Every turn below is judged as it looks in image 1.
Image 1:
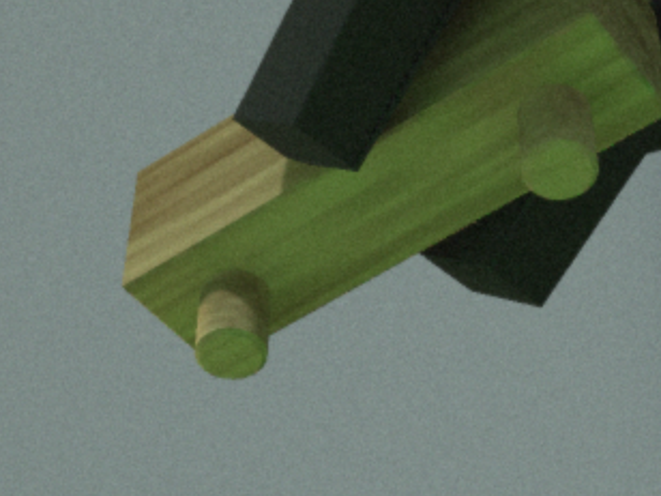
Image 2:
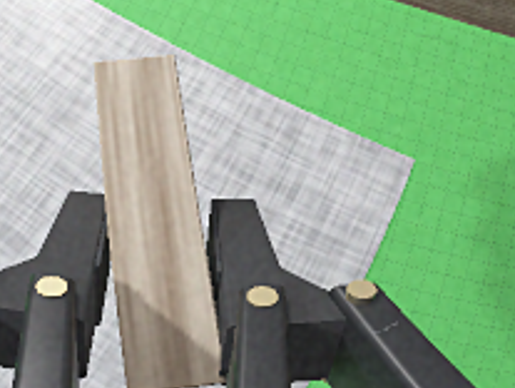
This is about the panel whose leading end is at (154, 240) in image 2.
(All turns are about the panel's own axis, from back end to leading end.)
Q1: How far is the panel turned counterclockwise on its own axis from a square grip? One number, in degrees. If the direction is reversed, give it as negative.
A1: -10

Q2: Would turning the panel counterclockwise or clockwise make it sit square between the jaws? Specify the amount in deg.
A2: counterclockwise, 10°
